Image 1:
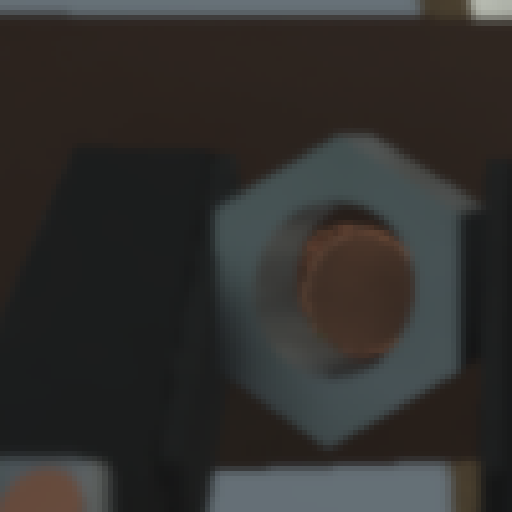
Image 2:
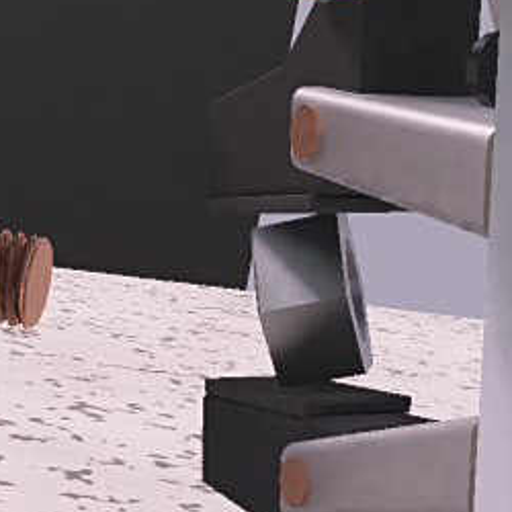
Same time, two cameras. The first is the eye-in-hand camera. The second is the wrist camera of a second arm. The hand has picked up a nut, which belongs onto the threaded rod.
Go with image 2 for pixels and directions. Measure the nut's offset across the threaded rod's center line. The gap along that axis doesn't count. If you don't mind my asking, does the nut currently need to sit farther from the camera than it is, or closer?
closer

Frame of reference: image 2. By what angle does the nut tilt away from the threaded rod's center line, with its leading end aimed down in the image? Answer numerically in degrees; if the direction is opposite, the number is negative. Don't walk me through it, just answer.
21

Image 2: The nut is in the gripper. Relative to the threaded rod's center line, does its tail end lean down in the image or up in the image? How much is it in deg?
21° up
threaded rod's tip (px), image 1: (363, 293)
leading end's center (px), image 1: (371, 277)
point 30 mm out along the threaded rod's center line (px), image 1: (404, 322)
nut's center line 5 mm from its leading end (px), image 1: (349, 283)
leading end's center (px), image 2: (271, 306)
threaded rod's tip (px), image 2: (39, 284)
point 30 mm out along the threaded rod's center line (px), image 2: (327, 335)
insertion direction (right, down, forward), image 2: [-0.95, -0.20, 0.25]
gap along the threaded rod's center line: 23.8 mm
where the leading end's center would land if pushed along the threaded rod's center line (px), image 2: (47, 267)
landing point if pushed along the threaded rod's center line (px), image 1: (344, 262)
